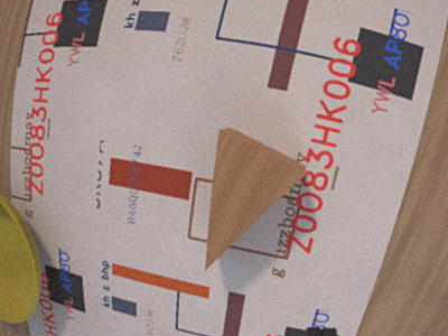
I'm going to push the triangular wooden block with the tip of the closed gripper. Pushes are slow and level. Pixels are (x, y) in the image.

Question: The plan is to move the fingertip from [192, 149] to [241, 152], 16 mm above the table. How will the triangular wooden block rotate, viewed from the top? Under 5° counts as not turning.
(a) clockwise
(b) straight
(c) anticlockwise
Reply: a
